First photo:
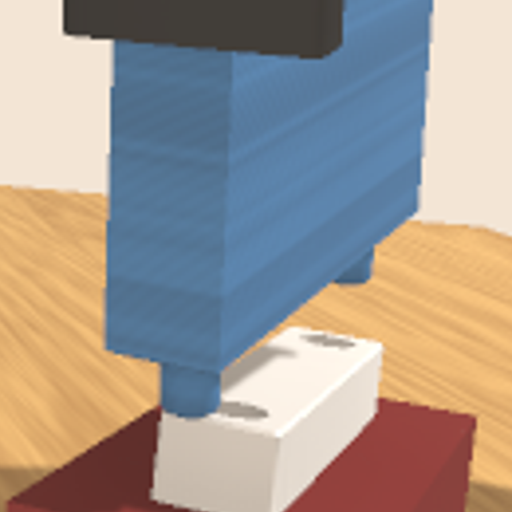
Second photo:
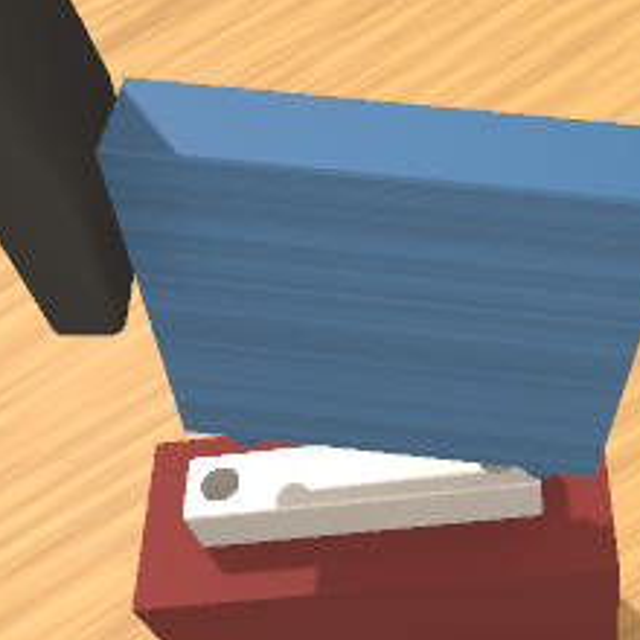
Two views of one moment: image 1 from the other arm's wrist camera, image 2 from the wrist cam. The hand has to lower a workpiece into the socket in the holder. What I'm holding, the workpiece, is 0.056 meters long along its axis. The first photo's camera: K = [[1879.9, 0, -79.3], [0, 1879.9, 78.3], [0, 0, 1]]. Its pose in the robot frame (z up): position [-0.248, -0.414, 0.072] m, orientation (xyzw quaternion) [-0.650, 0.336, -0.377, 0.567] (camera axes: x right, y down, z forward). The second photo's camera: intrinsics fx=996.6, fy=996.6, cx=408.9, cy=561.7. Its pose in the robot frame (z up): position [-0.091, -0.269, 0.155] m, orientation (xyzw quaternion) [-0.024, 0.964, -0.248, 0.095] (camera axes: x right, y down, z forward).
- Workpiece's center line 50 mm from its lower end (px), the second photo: (393, 183)
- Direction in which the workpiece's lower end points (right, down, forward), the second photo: [-0.01, 0.46, 0.89]
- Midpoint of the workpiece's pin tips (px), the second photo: (393, 449)
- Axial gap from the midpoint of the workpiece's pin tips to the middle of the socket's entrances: 5 mm
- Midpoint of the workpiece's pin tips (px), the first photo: (275, 338)
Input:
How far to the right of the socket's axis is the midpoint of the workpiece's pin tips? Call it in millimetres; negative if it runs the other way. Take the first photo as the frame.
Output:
-2
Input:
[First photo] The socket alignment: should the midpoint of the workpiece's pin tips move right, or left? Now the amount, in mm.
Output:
Right, 2 mm
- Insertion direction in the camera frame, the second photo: [0.17, 0.48, 0.86]
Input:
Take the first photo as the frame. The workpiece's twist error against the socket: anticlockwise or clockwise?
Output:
The twist error is clockwise.
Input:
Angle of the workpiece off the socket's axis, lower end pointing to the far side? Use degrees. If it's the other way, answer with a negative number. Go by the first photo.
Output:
10
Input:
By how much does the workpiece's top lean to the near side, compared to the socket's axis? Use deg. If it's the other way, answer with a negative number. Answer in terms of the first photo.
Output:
10
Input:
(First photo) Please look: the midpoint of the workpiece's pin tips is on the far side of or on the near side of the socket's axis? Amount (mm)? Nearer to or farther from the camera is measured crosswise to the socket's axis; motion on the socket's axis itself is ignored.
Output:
Near side, 7 mm
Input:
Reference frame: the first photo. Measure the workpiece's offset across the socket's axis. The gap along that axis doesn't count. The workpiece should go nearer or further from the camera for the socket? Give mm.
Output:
Further, 7 mm.
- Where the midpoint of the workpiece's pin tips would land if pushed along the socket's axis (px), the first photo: (269, 382)
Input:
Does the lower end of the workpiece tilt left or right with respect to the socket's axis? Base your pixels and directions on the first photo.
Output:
Right
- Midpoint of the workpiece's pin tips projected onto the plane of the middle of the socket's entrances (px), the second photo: (398, 466)
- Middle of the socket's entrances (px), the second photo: (356, 470)
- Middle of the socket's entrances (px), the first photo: (285, 371)
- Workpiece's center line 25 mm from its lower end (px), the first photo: (286, 106)
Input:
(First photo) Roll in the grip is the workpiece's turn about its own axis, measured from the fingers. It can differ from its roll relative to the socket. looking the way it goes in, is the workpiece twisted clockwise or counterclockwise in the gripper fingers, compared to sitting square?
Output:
clockwise
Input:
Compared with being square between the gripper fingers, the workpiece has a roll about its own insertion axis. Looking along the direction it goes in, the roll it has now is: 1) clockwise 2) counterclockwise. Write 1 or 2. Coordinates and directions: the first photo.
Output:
1
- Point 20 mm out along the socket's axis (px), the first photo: (308, 189)
